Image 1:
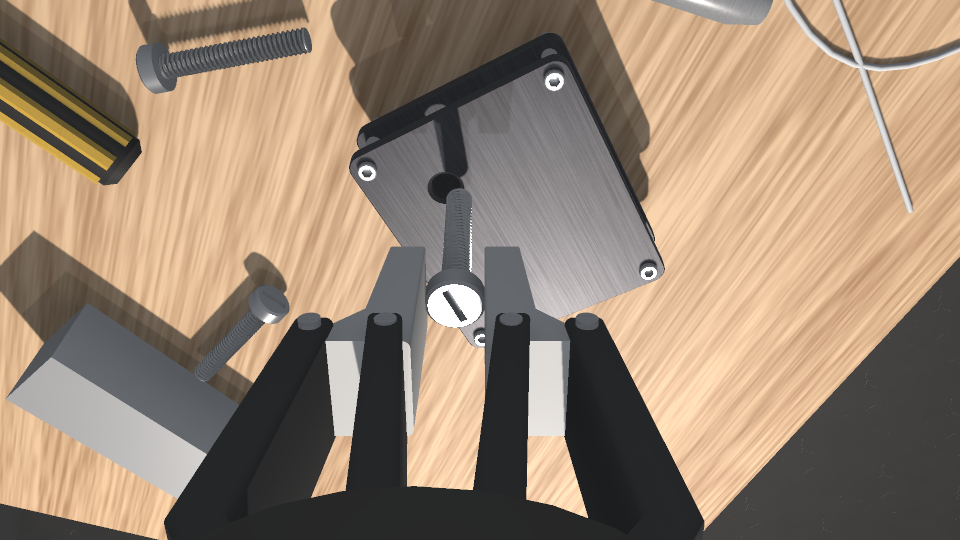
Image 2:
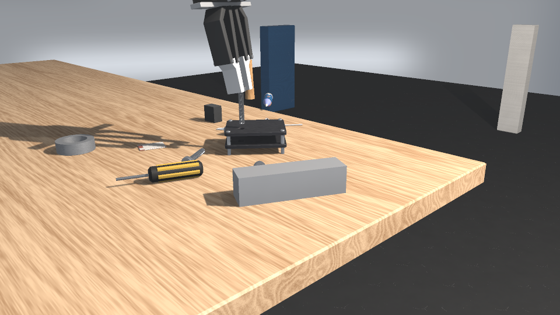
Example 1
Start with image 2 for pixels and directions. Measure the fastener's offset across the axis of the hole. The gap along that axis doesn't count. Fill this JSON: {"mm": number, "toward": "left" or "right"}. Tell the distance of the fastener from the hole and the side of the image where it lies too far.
{"mm": 2.2, "toward": "right"}
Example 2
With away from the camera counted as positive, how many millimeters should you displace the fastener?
-3.7 mm
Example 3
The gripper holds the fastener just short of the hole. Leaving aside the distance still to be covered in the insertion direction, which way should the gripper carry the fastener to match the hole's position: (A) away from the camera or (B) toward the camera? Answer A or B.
B
